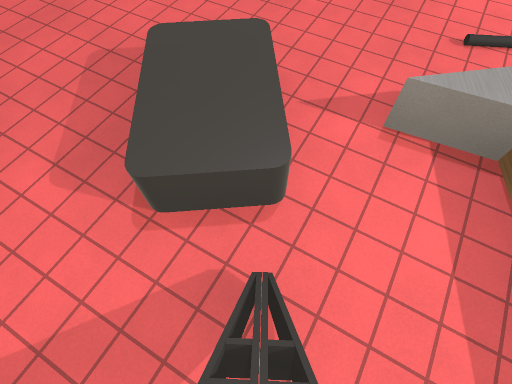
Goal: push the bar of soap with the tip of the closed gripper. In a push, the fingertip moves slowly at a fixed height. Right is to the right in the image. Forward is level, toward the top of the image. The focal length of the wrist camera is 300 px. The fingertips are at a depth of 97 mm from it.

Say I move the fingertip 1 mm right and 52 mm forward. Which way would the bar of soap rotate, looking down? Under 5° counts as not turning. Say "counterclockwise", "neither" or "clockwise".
counterclockwise

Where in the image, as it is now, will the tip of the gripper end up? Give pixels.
(262, 157)

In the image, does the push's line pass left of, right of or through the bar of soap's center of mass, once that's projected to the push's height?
Right of it
